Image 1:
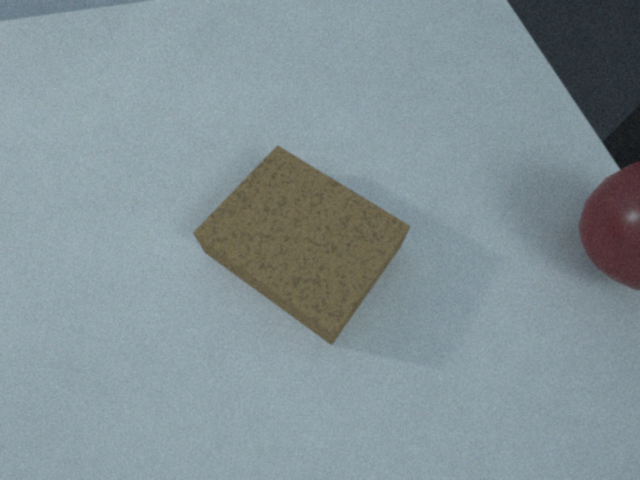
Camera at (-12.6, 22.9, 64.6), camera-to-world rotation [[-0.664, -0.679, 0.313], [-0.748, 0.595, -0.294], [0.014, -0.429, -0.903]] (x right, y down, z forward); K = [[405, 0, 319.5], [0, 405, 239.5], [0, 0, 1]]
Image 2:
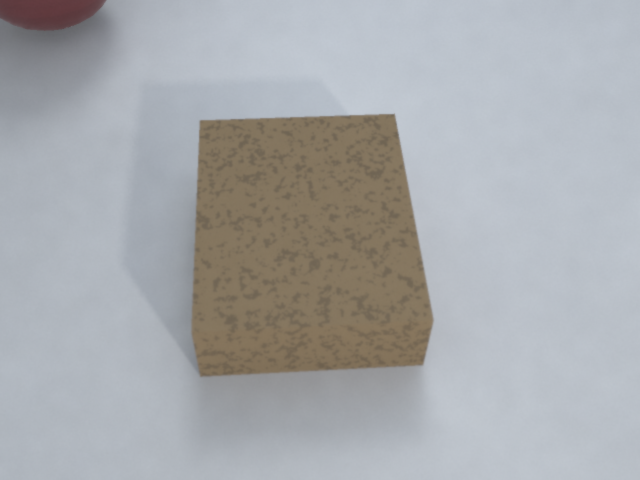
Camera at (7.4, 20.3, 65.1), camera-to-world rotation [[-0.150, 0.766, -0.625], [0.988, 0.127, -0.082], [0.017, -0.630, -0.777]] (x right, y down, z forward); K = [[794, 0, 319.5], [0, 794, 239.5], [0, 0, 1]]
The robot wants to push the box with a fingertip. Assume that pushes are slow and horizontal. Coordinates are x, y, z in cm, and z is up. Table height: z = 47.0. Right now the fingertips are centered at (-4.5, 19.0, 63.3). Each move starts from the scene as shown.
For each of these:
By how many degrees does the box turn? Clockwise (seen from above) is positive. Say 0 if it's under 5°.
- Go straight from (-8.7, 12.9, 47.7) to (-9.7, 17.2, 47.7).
32
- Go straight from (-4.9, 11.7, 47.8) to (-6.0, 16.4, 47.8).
0
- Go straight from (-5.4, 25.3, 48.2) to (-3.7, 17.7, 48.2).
48
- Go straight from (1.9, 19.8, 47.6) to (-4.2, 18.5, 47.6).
0
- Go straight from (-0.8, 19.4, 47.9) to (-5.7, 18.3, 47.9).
0
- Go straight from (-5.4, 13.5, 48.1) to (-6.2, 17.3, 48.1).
0
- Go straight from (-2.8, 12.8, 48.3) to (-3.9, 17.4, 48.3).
-22
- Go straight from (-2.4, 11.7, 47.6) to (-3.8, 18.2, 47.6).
-31
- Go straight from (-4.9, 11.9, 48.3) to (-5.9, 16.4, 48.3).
0
